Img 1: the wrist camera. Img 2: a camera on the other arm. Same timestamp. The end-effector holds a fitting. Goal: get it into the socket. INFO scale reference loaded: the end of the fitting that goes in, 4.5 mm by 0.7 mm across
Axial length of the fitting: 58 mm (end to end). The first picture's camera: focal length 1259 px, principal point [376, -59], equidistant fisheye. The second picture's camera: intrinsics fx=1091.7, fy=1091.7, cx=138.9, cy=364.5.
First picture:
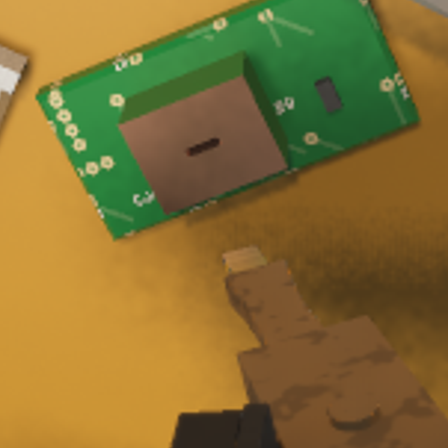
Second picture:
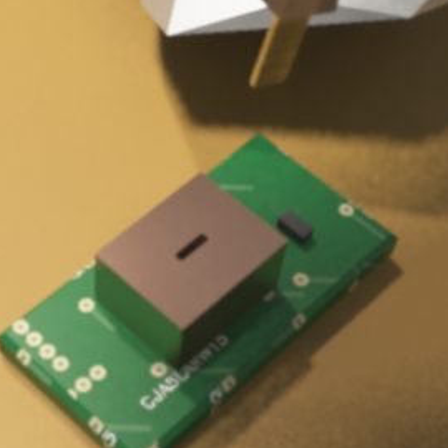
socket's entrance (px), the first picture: [203, 147]
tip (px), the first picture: [239, 252]
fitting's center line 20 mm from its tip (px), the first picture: [283, 324]
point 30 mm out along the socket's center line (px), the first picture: [188, 251]
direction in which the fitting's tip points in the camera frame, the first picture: [-0.32, -0.16, 0.93]
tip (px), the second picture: [267, 82]
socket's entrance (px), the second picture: [191, 247]
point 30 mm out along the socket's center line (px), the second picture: [211, 70]
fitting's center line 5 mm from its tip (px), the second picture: [283, 41]
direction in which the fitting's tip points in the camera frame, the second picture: [-0.23, 0.63, 0.74]
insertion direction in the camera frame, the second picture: [-0.02, 0.50, 0.87]
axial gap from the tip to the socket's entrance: 27.5 mm
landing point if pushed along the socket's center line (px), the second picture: [239, 242]
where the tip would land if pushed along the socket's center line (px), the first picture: [245, 156]

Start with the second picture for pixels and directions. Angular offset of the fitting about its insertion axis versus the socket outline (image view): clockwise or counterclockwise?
clockwise

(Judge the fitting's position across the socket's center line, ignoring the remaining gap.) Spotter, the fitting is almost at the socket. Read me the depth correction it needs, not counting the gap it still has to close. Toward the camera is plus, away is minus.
+1.7 mm

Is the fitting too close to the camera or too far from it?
Too far

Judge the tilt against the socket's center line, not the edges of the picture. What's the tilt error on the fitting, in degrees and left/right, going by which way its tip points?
10.2° left

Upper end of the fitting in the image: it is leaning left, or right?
right

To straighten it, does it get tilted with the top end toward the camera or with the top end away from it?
Top toward

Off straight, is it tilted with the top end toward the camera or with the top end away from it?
Top away

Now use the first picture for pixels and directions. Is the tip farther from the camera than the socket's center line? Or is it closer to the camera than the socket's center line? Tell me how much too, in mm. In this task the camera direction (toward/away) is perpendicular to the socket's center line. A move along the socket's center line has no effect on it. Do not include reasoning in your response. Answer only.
0.7 mm farther

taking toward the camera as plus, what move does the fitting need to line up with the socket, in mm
+0.7 mm
